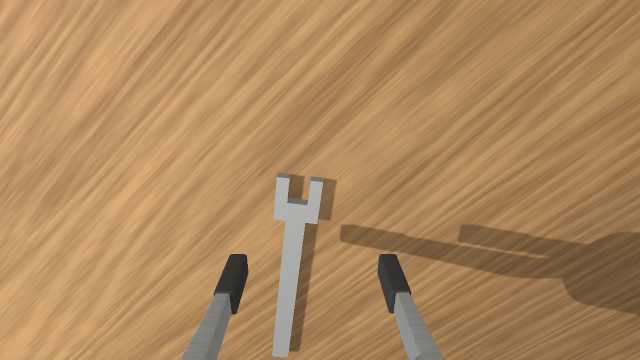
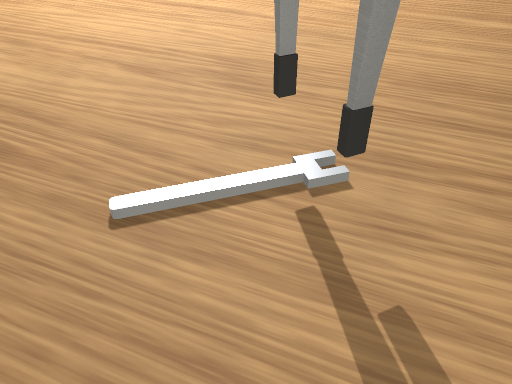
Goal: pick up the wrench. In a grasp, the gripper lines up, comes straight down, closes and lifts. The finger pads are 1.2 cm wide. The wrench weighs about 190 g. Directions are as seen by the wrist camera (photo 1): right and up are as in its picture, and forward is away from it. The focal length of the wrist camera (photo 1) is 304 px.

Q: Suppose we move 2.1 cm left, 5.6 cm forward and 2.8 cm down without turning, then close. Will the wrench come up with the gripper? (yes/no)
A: no
